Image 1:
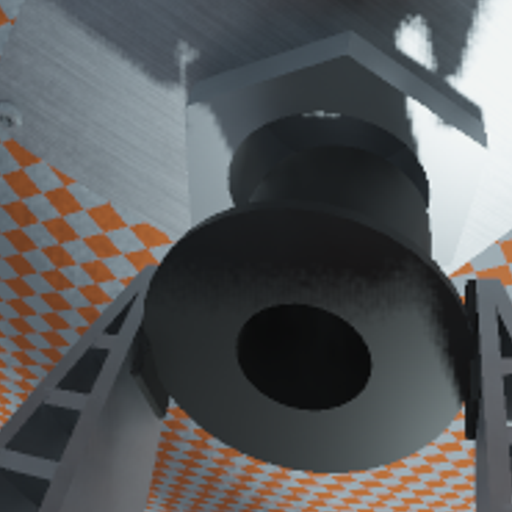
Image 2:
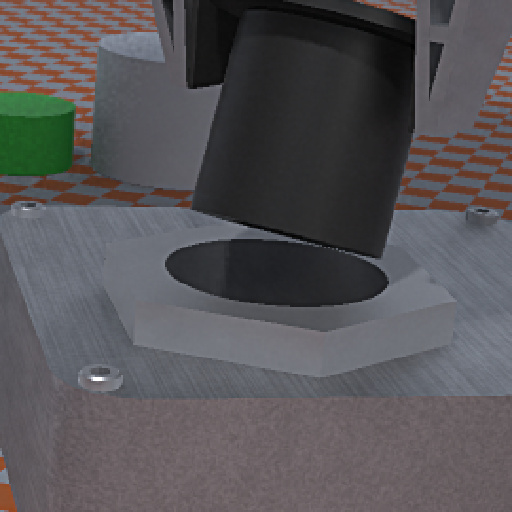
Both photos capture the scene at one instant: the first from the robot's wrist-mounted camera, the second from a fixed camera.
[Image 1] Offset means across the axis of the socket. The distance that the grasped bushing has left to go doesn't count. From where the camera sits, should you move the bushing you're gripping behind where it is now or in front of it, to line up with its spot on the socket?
In front

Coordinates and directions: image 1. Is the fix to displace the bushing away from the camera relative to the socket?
No

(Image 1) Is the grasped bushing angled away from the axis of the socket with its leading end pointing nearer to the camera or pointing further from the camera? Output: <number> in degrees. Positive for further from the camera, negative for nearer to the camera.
19

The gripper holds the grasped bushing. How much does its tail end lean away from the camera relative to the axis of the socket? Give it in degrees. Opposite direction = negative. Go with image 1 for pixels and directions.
-19

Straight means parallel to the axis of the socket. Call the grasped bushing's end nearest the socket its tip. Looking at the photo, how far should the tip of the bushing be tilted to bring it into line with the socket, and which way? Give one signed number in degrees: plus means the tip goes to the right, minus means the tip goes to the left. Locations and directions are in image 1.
-5°

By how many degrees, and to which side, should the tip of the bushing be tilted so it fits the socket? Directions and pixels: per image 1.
5° to the left
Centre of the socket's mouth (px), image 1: (327, 194)
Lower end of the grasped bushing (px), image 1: (338, 231)
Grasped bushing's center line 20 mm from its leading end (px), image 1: (317, 307)
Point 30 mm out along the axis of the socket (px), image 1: (305, 364)
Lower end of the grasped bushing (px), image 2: (285, 234)
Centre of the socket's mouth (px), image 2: (276, 271)
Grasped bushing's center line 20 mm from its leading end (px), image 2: (322, 92)
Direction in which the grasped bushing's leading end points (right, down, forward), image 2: [-0.25, 0.97, -0.06]
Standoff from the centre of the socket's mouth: 6 mm
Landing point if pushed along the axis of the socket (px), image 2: (281, 277)
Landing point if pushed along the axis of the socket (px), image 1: (342, 202)
